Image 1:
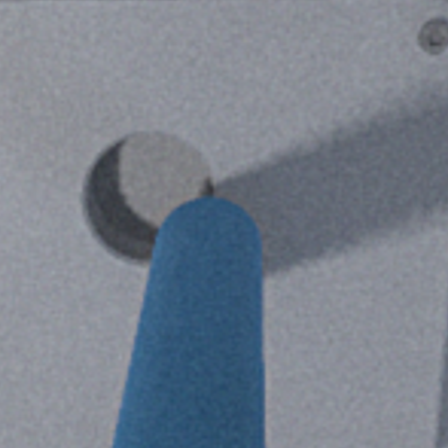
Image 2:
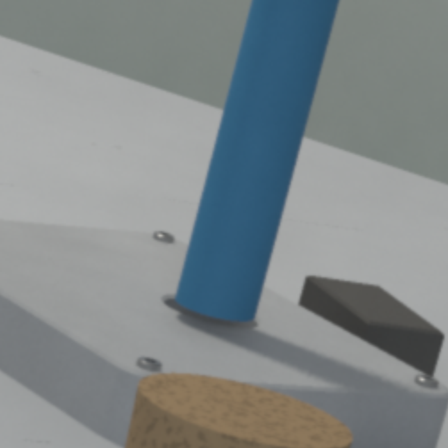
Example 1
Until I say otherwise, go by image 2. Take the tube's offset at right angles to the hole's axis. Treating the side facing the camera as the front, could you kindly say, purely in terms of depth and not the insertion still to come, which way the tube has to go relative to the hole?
Toward the back
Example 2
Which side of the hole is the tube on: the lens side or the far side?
the lens side
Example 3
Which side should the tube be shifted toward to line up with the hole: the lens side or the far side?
the far side
